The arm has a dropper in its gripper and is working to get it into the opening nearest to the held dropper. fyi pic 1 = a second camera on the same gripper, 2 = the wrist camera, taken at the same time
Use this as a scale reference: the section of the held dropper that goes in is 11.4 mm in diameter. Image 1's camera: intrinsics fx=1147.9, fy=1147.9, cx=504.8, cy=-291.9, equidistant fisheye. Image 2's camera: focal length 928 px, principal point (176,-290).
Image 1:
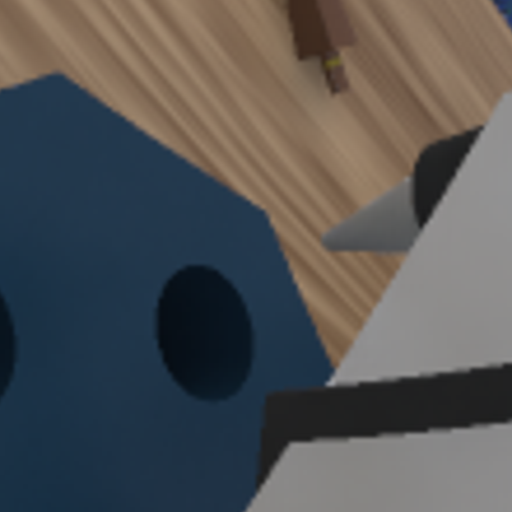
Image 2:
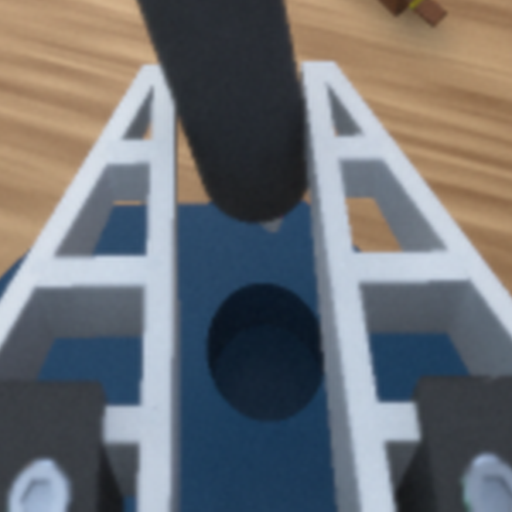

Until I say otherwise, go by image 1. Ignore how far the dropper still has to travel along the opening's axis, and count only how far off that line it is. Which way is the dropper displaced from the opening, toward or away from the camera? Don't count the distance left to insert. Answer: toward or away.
away
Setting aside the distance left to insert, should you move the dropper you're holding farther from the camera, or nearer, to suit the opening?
Nearer
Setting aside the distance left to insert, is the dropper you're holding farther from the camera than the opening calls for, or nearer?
Farther
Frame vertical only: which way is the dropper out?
Toward the top
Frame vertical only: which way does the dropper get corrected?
Toward the bottom
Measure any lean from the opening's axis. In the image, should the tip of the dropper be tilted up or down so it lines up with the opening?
up
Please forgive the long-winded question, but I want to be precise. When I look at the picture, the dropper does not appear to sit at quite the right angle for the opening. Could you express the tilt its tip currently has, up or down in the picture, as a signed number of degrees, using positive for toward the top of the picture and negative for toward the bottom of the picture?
-2.6°
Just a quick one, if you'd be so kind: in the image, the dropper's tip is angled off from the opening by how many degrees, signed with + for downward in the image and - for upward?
+2.6°
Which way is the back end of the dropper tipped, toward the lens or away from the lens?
Toward the lens
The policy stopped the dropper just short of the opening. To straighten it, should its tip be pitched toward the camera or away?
Its tip should be pitched toward the camera.
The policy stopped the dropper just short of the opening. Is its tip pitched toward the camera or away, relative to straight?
Its tip is pitched away from the camera.
